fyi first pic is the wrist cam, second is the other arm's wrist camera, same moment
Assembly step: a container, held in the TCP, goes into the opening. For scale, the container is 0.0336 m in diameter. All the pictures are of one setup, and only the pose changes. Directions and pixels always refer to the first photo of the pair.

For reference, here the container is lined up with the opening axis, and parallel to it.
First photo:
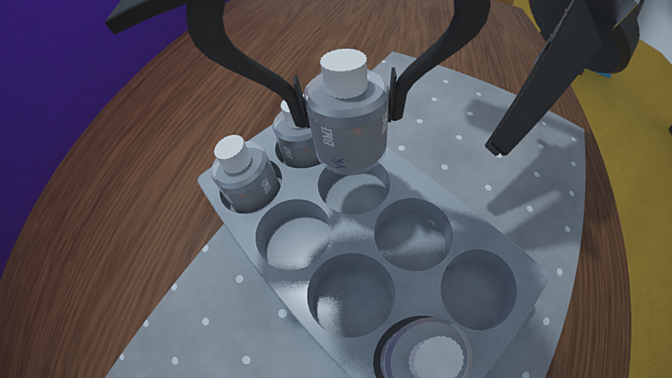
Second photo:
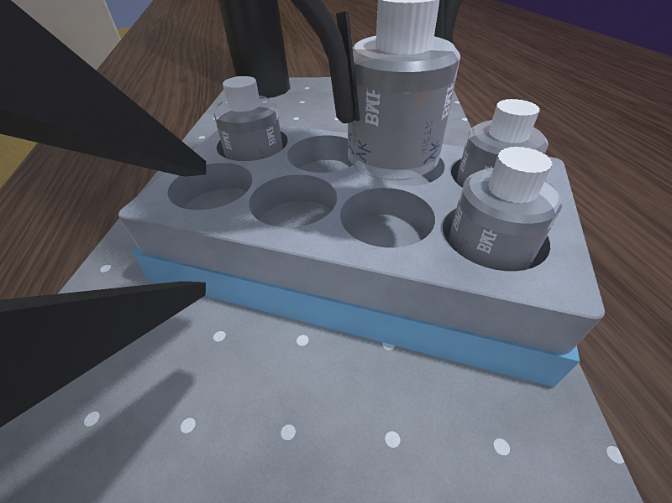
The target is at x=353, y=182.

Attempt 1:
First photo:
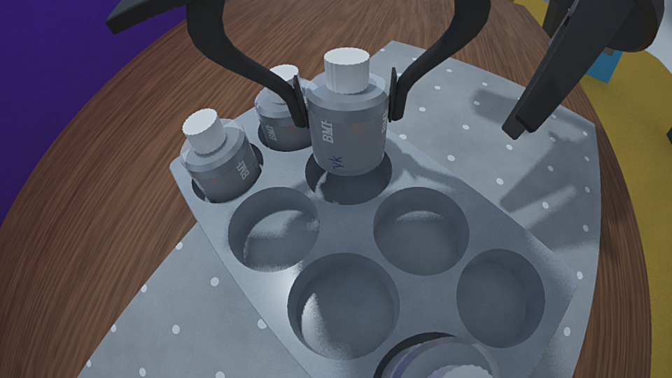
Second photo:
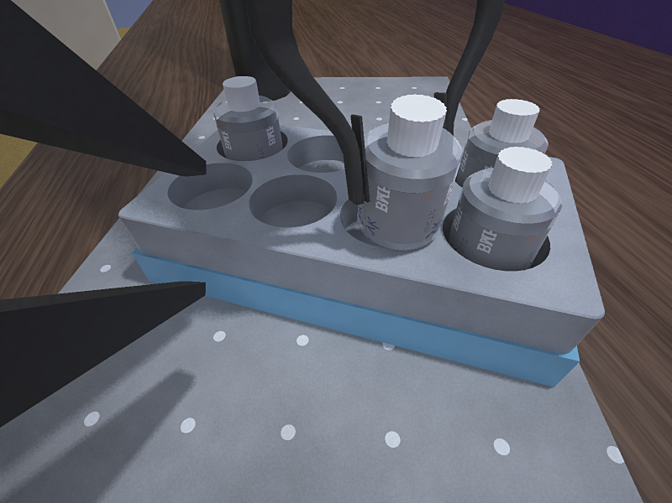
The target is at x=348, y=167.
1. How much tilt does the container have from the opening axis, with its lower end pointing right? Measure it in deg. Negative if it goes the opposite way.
-2

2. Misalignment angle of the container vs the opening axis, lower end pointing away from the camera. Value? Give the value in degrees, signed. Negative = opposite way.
-5

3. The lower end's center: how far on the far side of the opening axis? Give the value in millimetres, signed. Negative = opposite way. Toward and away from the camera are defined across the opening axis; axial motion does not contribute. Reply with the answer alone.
+7.8

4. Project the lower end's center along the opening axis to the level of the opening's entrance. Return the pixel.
x=348, y=155

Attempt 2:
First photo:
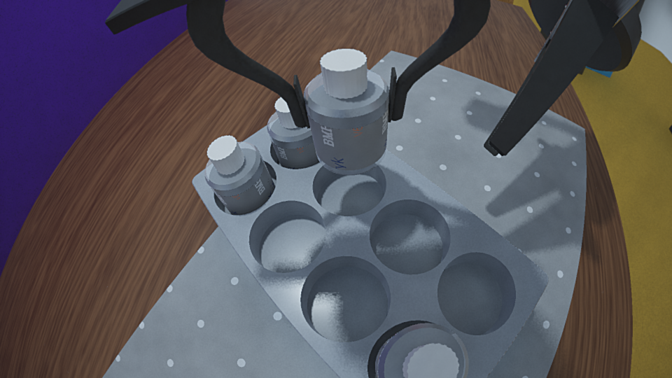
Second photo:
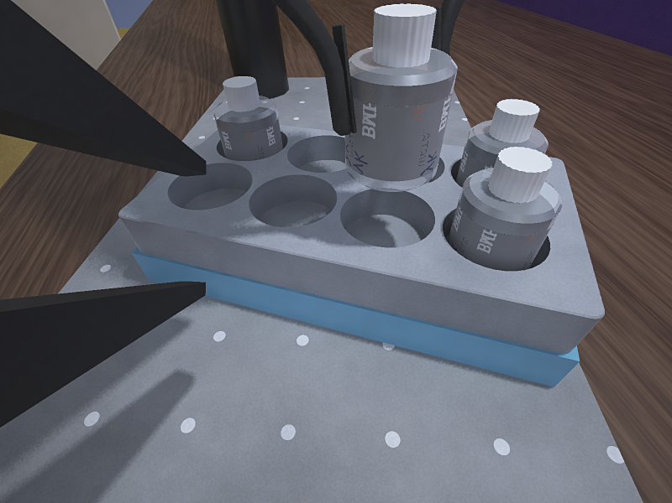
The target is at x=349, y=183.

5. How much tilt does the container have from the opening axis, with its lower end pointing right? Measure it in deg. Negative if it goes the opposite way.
0

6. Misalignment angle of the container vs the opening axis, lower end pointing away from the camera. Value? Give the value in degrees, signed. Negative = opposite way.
0

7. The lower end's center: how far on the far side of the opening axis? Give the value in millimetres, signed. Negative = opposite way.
+2.1

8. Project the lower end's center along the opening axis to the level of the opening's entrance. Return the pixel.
x=353, y=179

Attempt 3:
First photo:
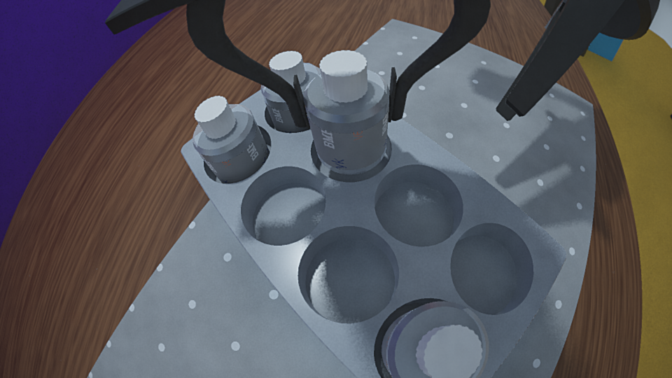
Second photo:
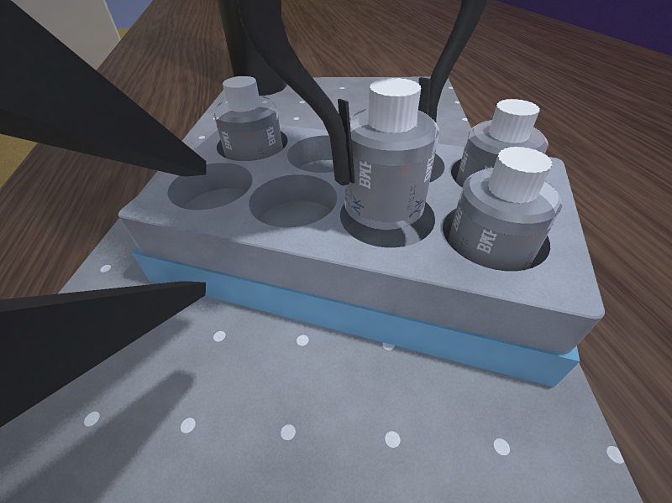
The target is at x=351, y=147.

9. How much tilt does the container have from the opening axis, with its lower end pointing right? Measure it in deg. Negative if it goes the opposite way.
0

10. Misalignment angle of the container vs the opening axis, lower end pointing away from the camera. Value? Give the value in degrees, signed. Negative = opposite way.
0

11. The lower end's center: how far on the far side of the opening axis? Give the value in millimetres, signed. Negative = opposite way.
-2.4

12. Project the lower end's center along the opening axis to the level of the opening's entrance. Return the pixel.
x=351, y=151

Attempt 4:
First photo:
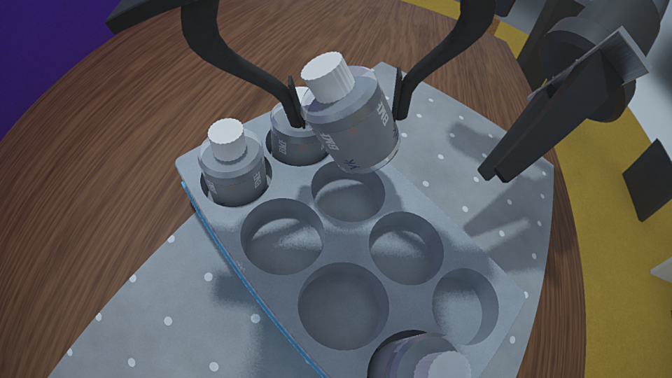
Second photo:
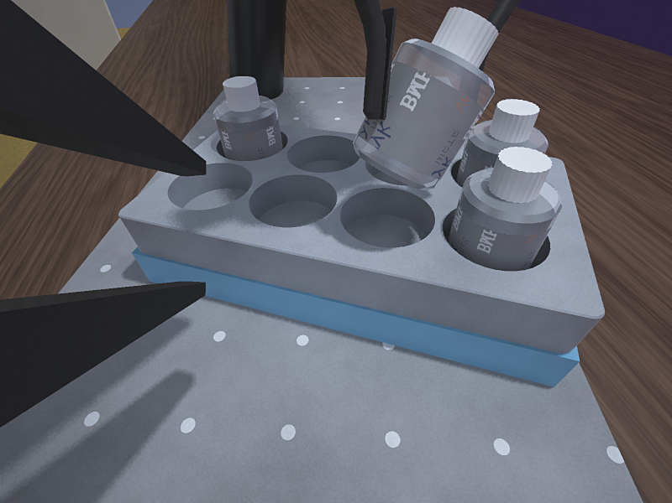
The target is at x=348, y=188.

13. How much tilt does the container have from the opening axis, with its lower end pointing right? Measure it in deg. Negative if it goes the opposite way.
+31

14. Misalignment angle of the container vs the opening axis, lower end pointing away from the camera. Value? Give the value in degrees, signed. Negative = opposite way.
+11

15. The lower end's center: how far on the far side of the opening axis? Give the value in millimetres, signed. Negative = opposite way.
+6.9

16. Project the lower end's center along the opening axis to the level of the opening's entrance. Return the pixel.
x=357, y=180

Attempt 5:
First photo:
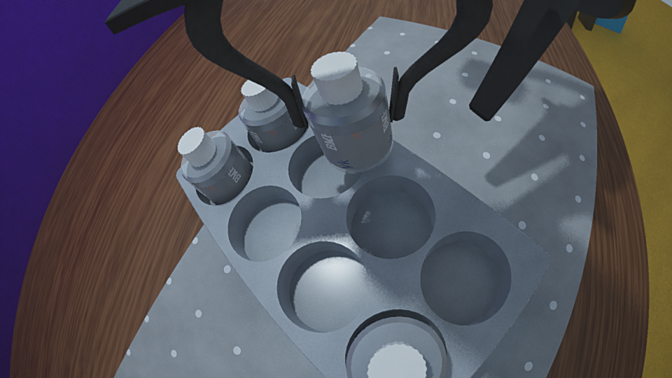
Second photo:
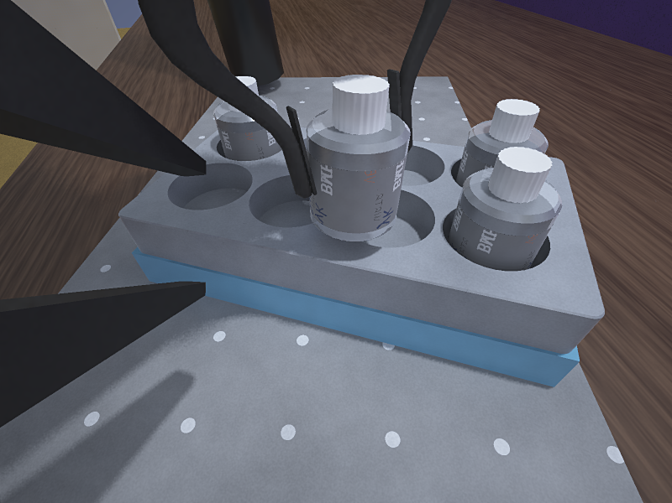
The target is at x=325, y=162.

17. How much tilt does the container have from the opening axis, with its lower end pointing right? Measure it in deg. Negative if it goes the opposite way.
+3

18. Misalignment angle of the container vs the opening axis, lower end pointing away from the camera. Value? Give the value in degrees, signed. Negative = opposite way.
-1

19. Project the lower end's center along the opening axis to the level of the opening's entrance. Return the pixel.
x=360, y=155
